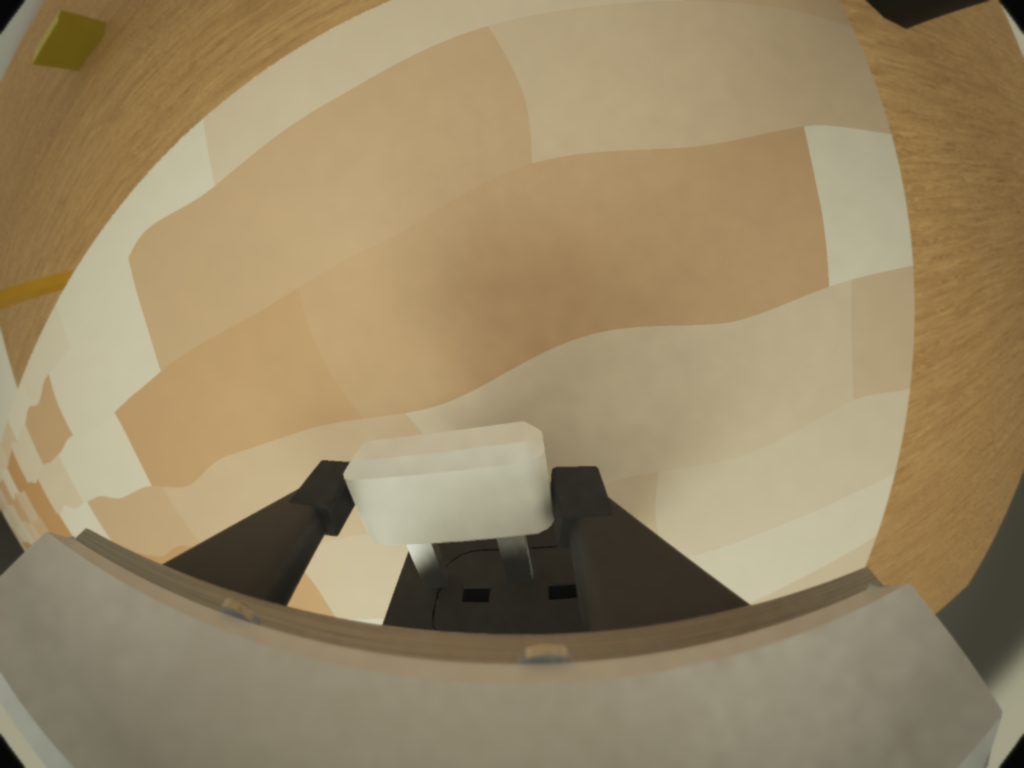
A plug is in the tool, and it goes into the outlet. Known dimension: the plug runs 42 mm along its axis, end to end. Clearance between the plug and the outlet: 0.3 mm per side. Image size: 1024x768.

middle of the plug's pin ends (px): (478, 581)
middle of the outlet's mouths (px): (518, 593)
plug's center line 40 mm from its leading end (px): (439, 450)
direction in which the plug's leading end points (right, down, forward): [0.16, 0.93, 0.32]
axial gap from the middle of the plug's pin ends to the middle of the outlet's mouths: 2 mm
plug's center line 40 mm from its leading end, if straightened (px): (448, 451)
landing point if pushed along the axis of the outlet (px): (479, 585)

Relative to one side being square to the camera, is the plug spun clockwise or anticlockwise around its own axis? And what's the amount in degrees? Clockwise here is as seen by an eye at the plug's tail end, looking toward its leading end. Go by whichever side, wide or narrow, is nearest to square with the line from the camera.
clockwise, 17.4°

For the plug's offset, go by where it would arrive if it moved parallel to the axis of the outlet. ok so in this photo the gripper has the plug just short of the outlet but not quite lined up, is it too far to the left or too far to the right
too far to the left

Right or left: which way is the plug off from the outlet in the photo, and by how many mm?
Left, 9 mm

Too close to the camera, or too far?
Too far.

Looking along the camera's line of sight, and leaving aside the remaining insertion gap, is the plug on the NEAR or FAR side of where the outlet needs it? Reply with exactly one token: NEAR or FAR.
FAR

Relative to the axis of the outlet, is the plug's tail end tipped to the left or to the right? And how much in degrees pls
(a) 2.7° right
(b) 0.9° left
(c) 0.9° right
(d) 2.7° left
d

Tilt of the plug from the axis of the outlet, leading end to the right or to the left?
right

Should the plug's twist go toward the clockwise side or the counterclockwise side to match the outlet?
clockwise

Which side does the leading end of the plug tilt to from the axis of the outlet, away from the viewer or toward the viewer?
toward

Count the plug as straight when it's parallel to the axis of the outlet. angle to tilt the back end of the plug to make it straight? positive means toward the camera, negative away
+1.7°
